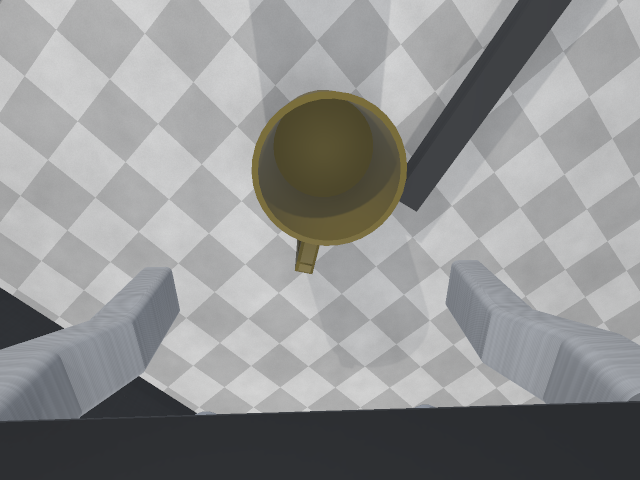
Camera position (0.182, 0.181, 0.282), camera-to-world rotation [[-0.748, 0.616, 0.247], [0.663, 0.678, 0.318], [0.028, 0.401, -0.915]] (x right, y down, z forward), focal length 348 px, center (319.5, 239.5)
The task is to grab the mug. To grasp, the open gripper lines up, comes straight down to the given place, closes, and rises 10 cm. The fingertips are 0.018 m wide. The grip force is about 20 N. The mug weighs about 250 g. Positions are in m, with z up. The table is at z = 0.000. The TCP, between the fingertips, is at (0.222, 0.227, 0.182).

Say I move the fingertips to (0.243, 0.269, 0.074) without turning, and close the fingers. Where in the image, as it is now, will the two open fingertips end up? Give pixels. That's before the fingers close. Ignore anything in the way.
(261, 263) and (397, 260)

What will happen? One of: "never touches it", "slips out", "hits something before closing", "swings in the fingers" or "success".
success

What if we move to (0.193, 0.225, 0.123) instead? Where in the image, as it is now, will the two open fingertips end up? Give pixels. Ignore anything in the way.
(257, 184) and (451, 180)

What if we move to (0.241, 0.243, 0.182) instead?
(177, 349) and (429, 342)

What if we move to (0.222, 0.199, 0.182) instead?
(103, 233) and (399, 227)

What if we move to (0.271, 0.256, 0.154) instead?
(177, 358) and (372, 352)

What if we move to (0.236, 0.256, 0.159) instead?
(226, 323) and (436, 317)

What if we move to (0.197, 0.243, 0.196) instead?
(258, 302) and (566, 294)

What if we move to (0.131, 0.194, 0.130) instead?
(312, 19) and (552, 17)

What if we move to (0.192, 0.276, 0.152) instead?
(334, 285) and (541, 280)
